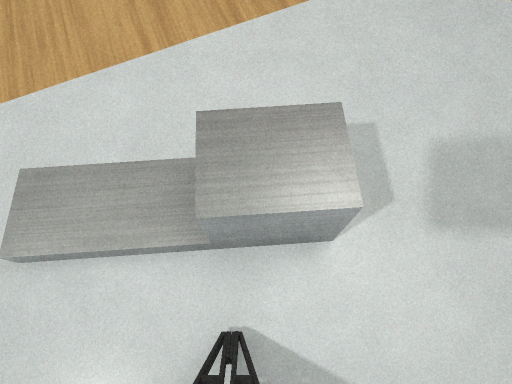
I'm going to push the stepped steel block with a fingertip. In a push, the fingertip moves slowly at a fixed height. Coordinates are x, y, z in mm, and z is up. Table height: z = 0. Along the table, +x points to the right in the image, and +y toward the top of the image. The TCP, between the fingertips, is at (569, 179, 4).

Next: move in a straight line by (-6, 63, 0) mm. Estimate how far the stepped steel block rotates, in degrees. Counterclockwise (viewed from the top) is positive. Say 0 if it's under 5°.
0
